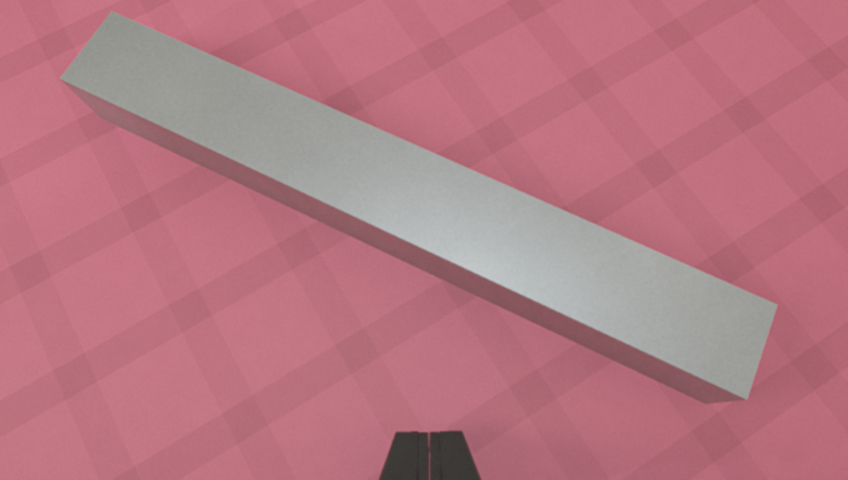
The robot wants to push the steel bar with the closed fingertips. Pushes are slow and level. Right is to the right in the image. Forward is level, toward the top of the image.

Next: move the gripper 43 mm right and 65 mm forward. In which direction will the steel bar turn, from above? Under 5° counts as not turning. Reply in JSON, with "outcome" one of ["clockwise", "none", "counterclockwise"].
{"outcome": "counterclockwise"}
